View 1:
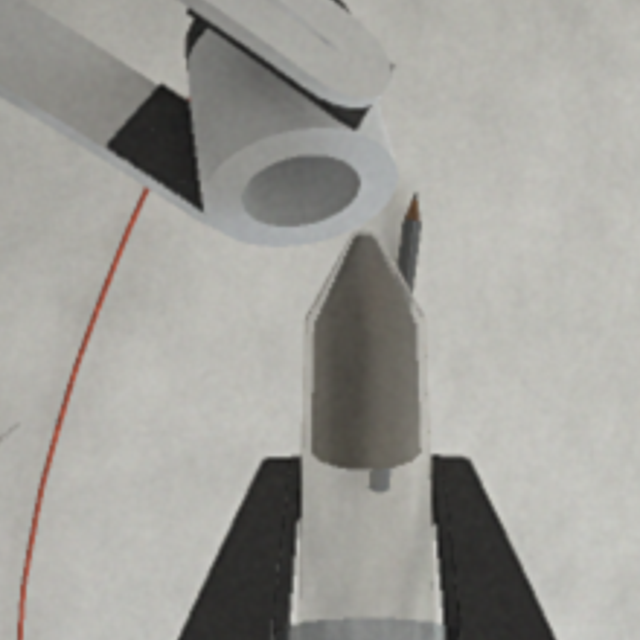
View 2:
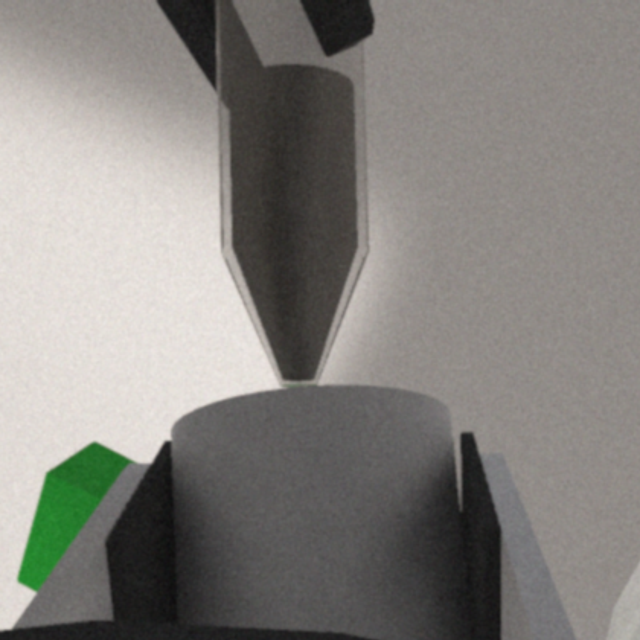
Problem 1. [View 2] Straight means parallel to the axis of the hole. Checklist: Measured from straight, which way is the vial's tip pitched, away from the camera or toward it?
The tip is pitched 11° away from the camera.
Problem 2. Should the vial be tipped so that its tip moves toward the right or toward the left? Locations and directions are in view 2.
Its tip should move toward the right.
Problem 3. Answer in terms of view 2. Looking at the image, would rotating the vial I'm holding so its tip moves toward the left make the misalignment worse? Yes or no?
Yes
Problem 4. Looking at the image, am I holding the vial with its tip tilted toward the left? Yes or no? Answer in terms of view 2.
Yes
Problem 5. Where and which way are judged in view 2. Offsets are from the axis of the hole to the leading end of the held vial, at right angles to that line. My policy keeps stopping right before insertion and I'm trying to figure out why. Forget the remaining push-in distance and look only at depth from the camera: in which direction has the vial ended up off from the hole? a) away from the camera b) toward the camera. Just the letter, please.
a
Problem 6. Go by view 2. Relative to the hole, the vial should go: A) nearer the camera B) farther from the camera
A
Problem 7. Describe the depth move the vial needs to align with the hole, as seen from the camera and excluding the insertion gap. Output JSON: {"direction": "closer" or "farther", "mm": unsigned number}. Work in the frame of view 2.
{"direction": "closer", "mm": 10.2}
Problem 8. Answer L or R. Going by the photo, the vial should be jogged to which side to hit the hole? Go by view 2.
R
